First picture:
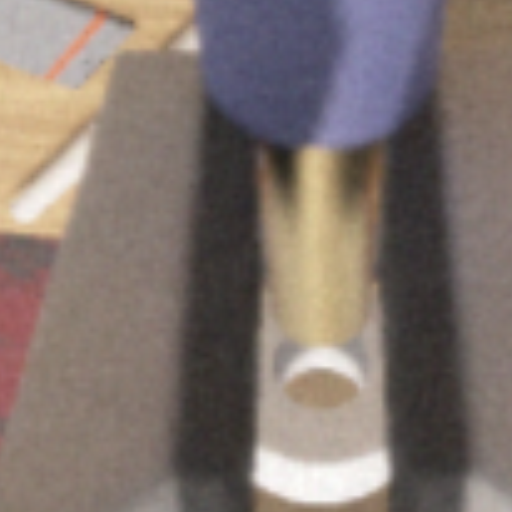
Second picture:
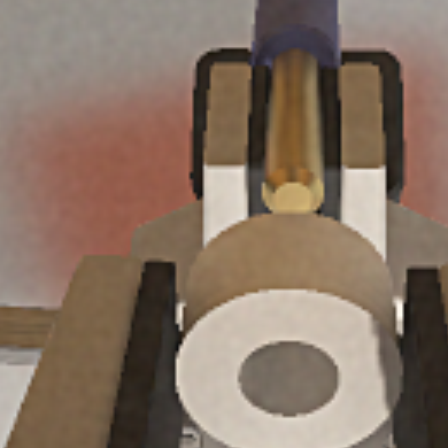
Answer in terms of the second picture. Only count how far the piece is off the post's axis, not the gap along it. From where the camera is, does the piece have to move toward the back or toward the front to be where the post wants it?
back
